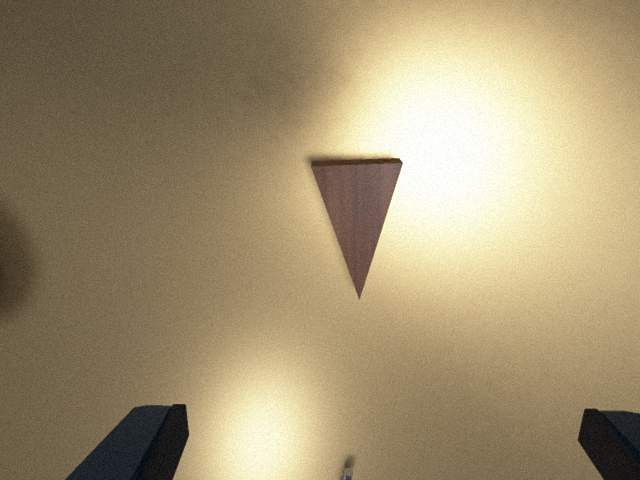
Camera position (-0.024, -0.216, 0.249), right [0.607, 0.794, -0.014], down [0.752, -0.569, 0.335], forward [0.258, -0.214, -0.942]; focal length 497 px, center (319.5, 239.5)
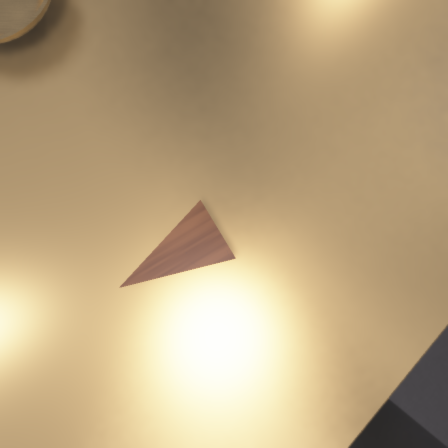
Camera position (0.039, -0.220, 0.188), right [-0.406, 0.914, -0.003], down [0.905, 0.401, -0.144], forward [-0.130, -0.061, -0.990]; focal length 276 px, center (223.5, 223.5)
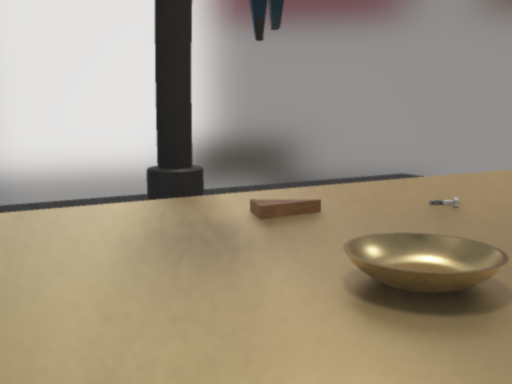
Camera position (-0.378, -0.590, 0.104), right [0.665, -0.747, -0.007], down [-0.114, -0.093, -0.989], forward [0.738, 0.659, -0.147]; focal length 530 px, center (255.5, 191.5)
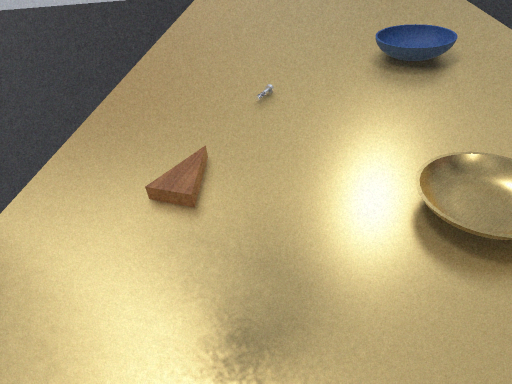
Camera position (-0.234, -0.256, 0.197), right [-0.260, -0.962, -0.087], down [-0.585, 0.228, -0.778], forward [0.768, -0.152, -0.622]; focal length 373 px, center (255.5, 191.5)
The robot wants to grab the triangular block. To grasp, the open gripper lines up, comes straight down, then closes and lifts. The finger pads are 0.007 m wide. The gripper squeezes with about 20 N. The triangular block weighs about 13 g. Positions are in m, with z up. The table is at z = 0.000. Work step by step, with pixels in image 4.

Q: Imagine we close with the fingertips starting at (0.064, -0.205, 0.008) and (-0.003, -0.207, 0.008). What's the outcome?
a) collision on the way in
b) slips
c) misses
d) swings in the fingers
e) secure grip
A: Open fingertips: (135, 174) and (138, 221)
Their height above the table: 0.008 m
Way in: clear.
Between the pads: nothing. They close 0.005 m to the side of it.
Answer: c
